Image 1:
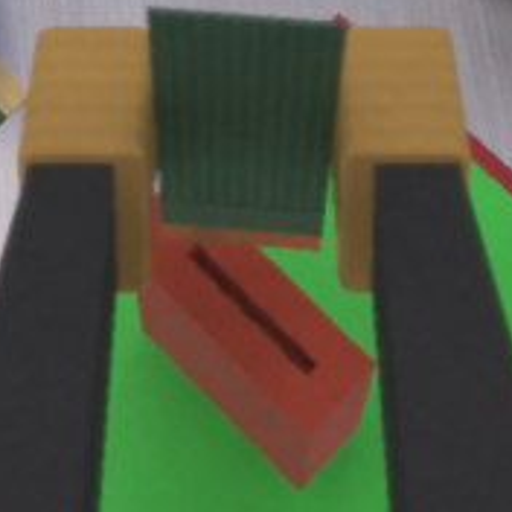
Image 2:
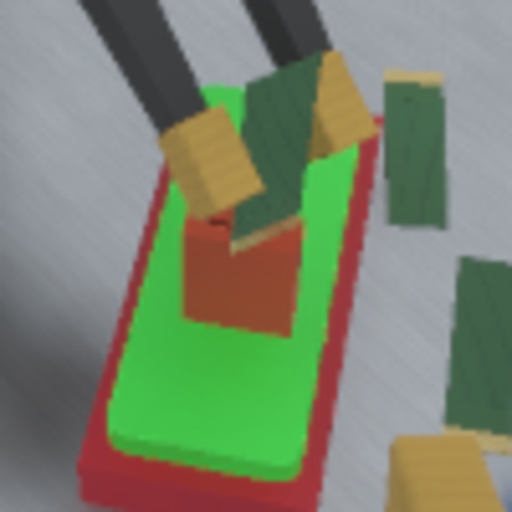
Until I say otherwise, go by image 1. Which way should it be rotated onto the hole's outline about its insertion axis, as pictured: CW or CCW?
CW
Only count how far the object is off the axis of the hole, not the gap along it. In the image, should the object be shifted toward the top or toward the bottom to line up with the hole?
Toward the bottom
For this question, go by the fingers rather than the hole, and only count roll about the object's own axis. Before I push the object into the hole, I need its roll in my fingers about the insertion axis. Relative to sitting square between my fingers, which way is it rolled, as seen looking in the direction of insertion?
Clockwise
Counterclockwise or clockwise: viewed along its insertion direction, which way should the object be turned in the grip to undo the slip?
It should be turned counterclockwise in the grip.
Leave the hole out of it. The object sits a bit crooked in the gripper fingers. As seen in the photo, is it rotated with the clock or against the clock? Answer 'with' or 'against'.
with
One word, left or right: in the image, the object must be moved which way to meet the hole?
right
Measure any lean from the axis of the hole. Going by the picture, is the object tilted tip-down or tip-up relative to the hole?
tip-down
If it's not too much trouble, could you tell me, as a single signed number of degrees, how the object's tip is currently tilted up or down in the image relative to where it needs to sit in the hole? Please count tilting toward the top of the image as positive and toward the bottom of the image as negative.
-3°
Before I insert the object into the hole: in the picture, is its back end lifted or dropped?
Lifted
